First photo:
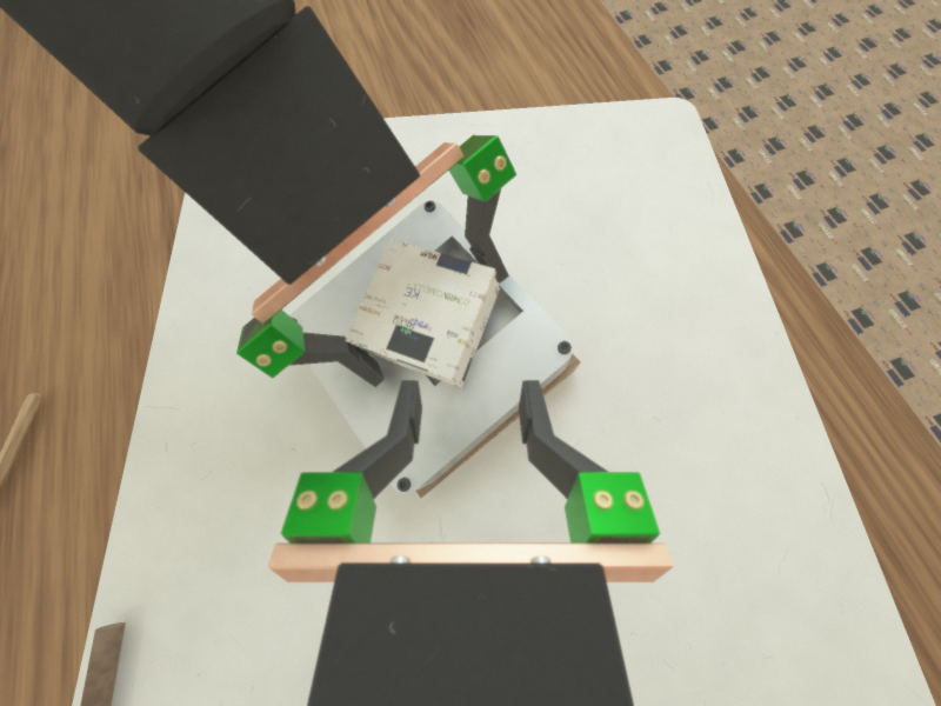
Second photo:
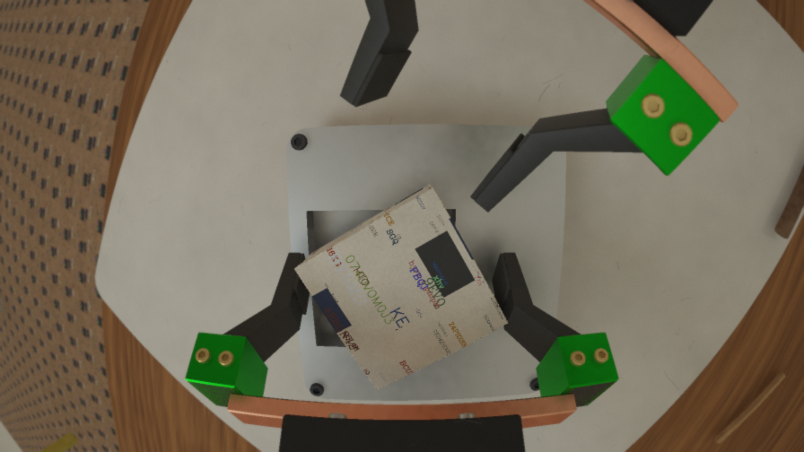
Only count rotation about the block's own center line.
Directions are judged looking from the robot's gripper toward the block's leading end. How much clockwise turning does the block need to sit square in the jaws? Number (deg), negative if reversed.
+30
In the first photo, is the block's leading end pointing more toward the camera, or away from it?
away
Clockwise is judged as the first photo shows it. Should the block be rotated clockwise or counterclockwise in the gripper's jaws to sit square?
clockwise
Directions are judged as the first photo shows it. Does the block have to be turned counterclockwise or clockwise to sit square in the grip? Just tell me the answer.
clockwise
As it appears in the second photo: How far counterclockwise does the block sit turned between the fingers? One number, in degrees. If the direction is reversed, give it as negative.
+30
